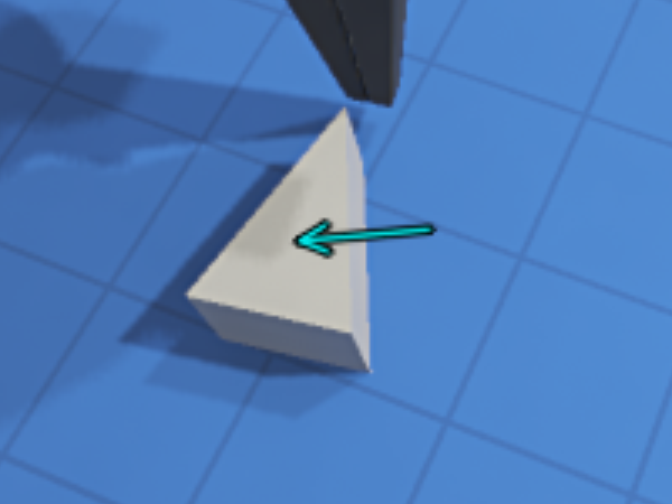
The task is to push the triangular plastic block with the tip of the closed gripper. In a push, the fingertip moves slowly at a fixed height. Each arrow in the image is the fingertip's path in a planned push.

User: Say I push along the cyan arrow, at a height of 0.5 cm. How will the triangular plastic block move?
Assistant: It slides, and turns counterclockwise by about 50° (seen from above).

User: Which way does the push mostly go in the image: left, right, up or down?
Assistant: left
